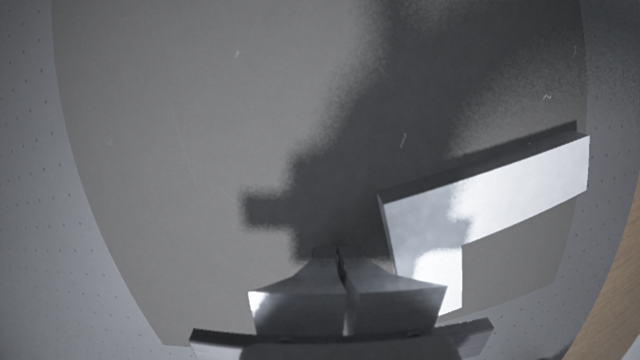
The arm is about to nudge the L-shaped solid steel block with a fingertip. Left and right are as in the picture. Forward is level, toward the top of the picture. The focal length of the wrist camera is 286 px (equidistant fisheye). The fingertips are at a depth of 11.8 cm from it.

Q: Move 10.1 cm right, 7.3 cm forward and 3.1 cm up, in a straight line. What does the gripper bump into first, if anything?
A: The L-shaped solid steel block

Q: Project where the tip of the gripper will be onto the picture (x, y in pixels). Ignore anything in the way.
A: (607, 115)
